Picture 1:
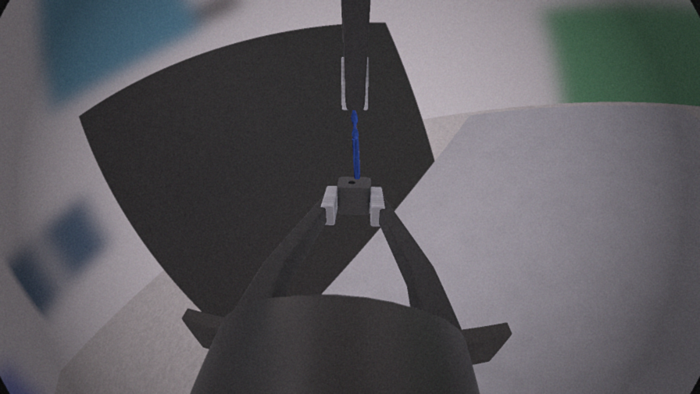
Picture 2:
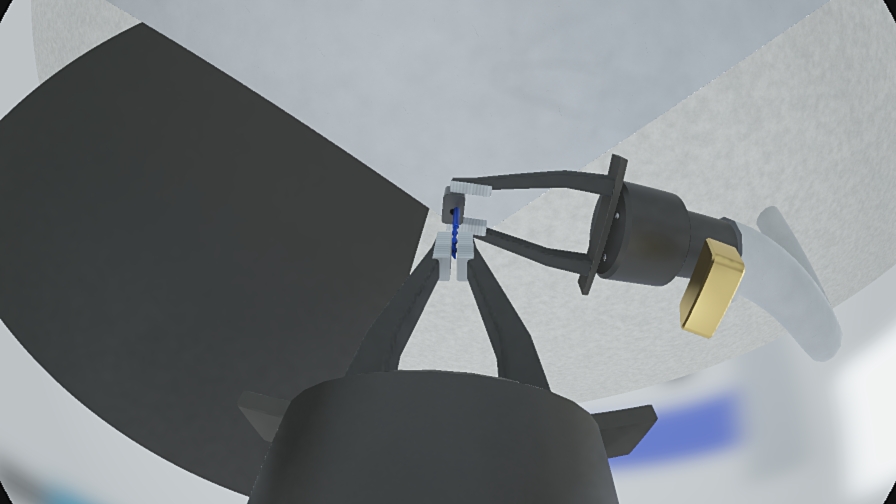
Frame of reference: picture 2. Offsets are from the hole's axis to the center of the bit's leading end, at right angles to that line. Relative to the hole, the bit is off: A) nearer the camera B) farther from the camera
A
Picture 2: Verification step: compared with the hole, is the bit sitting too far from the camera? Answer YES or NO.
NO
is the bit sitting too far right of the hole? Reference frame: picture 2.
yes
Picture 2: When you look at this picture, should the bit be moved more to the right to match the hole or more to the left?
left
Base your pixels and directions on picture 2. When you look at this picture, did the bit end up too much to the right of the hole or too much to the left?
right
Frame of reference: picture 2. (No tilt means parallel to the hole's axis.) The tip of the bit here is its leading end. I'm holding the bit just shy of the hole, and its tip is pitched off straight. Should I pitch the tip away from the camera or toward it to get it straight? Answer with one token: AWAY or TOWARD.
AWAY
